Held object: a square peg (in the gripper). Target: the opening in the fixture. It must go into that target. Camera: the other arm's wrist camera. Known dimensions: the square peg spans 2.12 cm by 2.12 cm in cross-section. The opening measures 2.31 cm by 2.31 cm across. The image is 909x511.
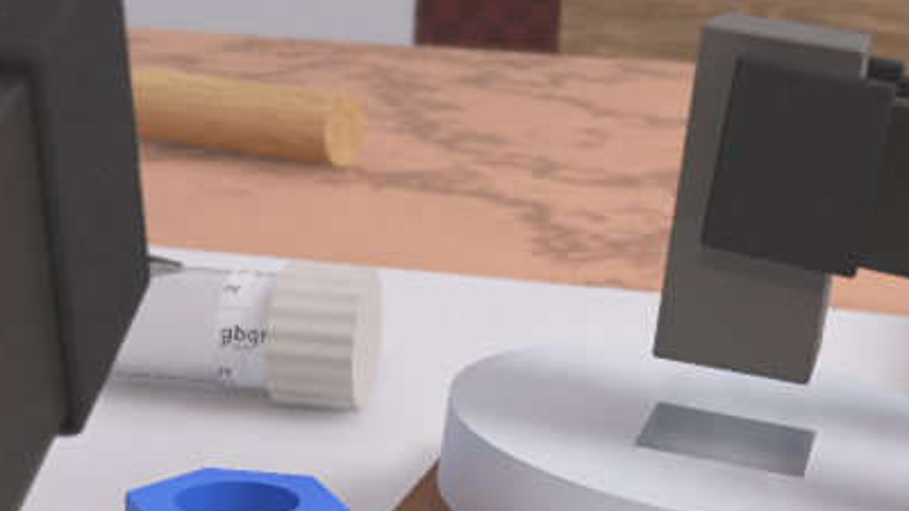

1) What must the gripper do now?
It's lined up and straight, so slide it straight in.
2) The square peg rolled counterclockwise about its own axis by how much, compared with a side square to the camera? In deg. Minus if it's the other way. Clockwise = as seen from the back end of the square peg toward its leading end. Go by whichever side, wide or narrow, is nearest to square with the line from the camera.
-4
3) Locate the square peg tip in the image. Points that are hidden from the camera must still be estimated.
(738, 353)
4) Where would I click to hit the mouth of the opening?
(727, 438)
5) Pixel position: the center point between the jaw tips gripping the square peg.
(732, 134)
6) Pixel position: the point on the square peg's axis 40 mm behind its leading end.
(783, 67)
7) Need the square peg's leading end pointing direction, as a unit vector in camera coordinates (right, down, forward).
[-0.15, 0.98, 0.16]
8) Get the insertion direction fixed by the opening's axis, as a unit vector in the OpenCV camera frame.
[-0.15, 0.98, 0.16]
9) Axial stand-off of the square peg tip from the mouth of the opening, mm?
12.1 mm
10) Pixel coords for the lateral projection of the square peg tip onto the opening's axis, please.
(740, 353)
